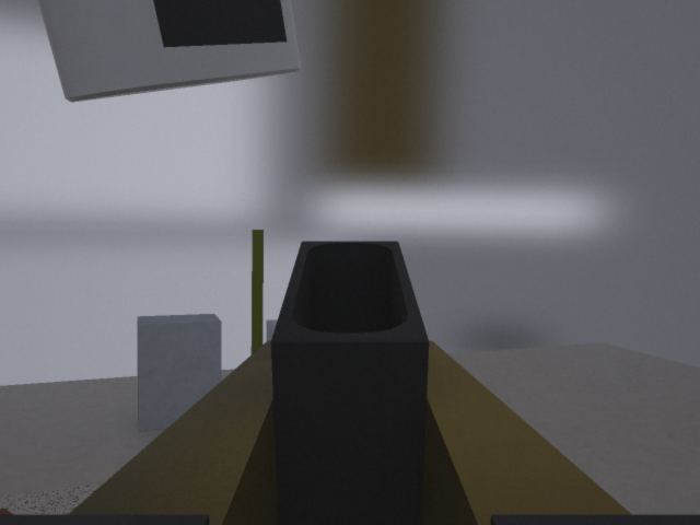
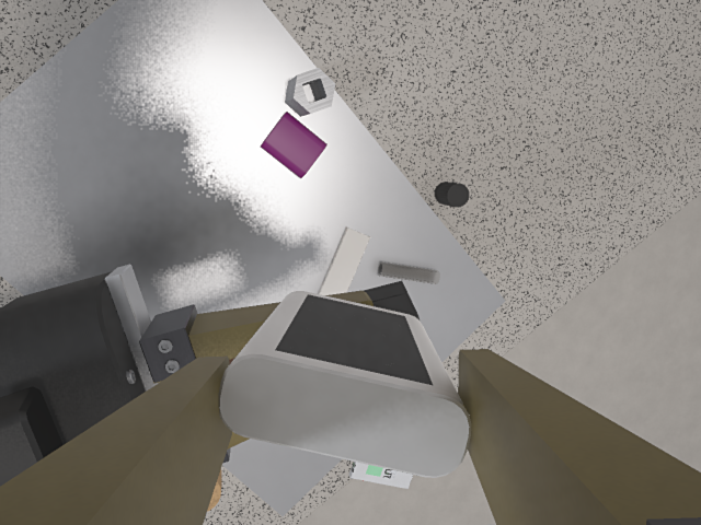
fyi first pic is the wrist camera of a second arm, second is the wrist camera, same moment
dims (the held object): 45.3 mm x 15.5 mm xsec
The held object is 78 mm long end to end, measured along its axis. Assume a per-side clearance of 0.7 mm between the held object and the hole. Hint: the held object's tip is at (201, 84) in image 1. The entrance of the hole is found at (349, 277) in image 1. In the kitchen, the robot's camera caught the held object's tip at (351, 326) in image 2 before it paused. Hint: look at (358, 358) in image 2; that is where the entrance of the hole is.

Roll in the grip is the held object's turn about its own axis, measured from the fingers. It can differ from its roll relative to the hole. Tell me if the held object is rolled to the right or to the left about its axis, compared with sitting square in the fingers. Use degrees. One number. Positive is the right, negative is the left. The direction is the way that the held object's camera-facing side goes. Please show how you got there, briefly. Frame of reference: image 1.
Across its tip, its midline runs from (168, 89) to (237, 79)
Square in the fingers, that would run from (161, 90) to (243, 78)
So it's rolled about 14° to the left
So: -14
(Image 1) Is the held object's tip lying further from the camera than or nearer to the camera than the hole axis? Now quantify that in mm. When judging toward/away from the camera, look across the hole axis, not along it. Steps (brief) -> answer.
Image 1: tip at (201, 84), hole at (349, 277)
Image 2: tip at (351, 326), hole at (358, 358)
Let g be the gap along the axis, d the offset away from image 1's camera, and s the offset to the right in image 1
s ≈ -23.2 mm
In image 1 it looks 30.8 mm out along the axis: 0.95 g + 0.31 d + 0.04 s = 30.8
In image 2 it looks -1.1 mm across the axis (right is positive): 0.97 d + 0.25 s = -1.1
Solving: g = 31.8 mm, d = 4.8 mm
So: 4.8 mm further
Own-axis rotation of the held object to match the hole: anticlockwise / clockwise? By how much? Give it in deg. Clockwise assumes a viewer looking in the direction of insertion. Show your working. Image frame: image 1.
Across its tip, its midline runs from (168, 89) to (237, 79)
Matched to the hole, that would run from (157, 91) to (246, 78)
So it's rolled about 27° clockwise
So: 27° anticlockwise
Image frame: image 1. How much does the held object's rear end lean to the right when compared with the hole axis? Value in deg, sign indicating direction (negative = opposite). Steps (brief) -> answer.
Tip at (201, 84)
10 mm back along its center line: (187, 17)
If it were straight, that would be at (197, 17)
The difference has a component of 9.2 px to the left
At about 6.63 px/mm, that's 9.2 / 6.63 = 1.4 mm
Its rear end leans asin(1.4 / 10) = 8° that way, so its tip points to the right
So: -8
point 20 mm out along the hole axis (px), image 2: (361, 380)
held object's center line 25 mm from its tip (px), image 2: (349, 345)
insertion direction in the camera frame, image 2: [-0.04, -0.22, 0.97]
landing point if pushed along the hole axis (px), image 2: (347, 297)
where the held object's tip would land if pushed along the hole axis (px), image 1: (215, 274)
